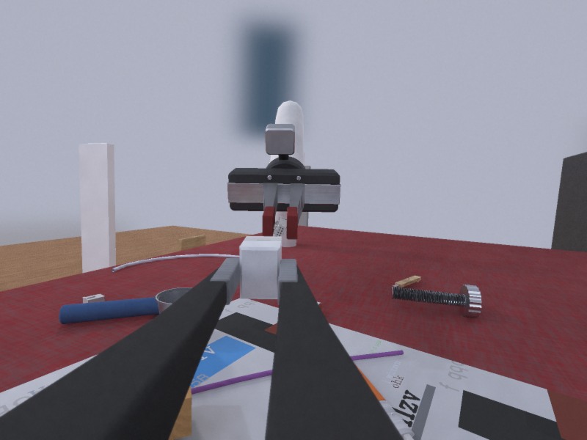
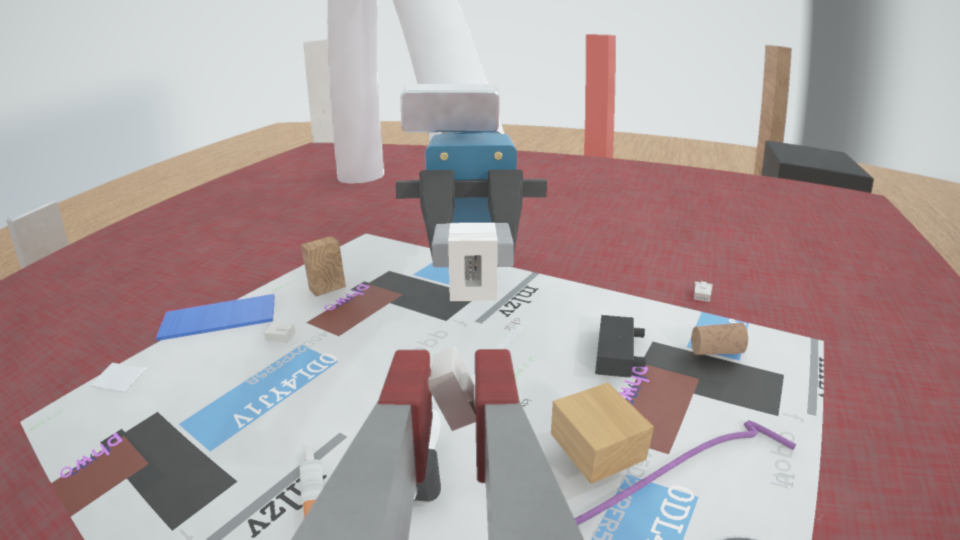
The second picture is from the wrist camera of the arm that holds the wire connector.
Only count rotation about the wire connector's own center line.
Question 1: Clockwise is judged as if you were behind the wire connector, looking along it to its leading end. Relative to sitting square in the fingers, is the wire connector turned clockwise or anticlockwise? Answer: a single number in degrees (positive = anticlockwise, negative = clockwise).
+23.6
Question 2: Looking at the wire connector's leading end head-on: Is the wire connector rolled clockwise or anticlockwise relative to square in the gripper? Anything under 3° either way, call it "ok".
clockwise
